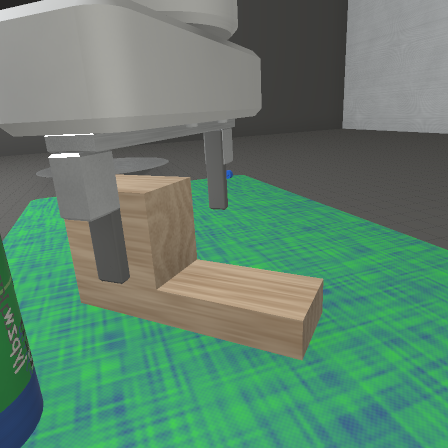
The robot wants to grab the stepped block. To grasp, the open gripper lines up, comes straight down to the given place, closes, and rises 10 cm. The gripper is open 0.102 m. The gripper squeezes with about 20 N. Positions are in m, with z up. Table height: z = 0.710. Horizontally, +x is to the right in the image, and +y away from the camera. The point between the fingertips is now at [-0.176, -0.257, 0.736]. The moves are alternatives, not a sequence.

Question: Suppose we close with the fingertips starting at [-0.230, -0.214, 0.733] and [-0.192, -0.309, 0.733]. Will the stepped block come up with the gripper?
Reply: No.

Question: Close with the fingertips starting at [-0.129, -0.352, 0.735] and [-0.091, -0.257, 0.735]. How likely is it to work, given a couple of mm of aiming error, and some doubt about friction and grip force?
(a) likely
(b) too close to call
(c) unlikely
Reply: c

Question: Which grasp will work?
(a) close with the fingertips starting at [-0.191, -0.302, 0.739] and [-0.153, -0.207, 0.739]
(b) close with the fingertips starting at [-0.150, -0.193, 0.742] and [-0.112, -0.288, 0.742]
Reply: (a)
